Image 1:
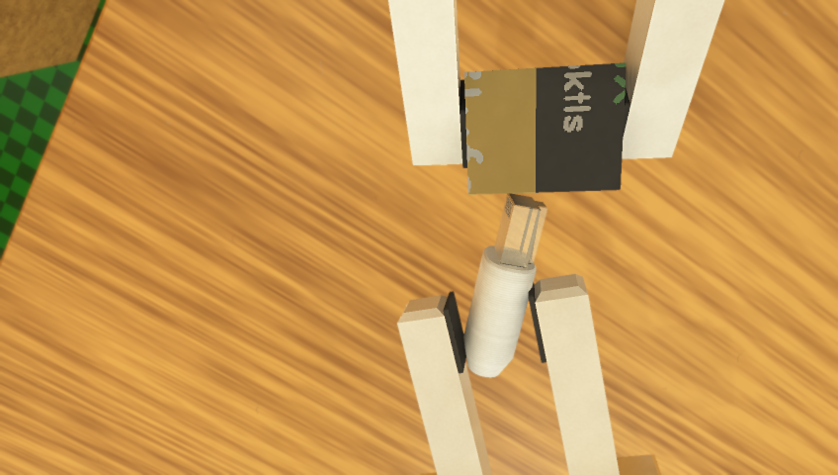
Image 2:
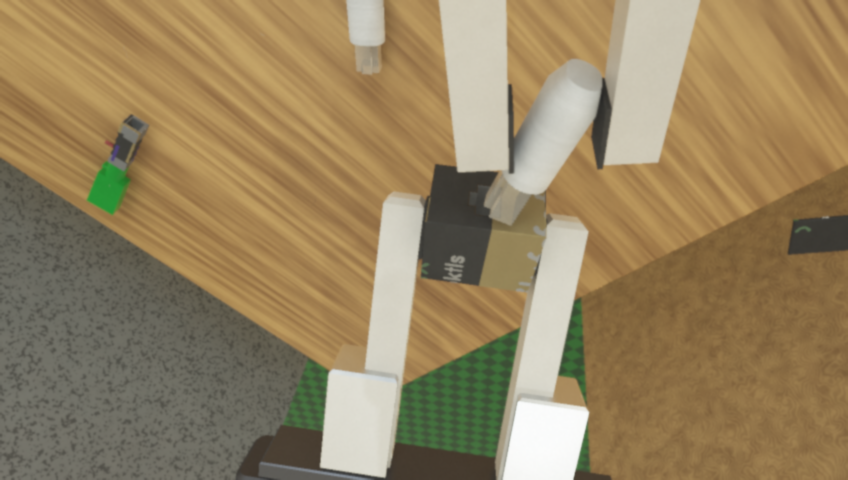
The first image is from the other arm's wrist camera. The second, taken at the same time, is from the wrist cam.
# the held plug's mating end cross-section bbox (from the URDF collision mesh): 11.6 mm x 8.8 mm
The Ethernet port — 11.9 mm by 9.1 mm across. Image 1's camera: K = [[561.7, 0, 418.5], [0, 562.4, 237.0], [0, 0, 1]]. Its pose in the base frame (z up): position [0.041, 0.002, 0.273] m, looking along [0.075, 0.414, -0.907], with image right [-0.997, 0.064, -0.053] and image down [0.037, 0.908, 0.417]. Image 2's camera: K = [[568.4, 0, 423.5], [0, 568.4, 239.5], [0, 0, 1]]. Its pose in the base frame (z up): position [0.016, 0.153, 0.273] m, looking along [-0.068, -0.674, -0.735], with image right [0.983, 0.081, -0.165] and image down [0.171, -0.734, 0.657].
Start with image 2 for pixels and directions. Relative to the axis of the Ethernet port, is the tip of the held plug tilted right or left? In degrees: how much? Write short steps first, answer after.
Tip at (502, 207)
30 mm back along its center line: (550, 129)
If it were straight, that would be at (522, 124)
The difference has a component of 28.8 px right
At about 4.14 px/mm, that's 28.8 / 4.14 = 7.0 mm
Its back end leans asin(7.0 / 30) = 13° that way, so its tip points left
So: Left, 13 degrees

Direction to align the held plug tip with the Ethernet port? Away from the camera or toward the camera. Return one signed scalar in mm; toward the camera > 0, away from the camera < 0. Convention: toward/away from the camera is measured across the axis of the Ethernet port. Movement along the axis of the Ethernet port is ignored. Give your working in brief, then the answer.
Image 2: tip at (502, 207), Ethernet port at (488, 200)
Image 1: tip at (523, 200), Ethernet port at (537, 183)
Let g be the gap along the axis, d the offset away from image 2's camera, and s the offset to the right in image 2
s ≈ 4.4 mm
In image 2 it looks -1.1 mm out along the axis: 0.7 g + 0.72 d - 0.01 s = -1.1
In image 1 it looks 4.1 mm out along the axis: 0.98 g - 0.19 d + 0.04 s = 4.1
Solving: g = 3.1 mm, d = -4.5 mm
So: -4.5

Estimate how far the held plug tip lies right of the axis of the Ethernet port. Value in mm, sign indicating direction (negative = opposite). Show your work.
Tip at (502, 207), Ethernet port at (488, 200)
Gap along the axis ≈ 3.2 mm
Pushed straight in, it lands at (500, 215)
Its miss has a component of 15.0 px right
Scale that way ≈ 3.45 px/mm
Offset = 15.0 / 3.45 = 4.3 mm
So: 4.3
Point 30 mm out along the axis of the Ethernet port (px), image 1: (537, 295)
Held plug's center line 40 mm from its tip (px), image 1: (488, 344)
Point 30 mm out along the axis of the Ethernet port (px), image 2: (505, 120)
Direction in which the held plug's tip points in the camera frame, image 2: [-0.29, 0.60, 0.75]
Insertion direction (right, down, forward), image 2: [-0.06, 0.63, 0.77]
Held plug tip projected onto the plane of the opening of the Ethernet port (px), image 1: (523, 188)

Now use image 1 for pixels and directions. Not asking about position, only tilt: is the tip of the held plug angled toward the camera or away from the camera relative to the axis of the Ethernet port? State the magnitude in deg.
0 degrees
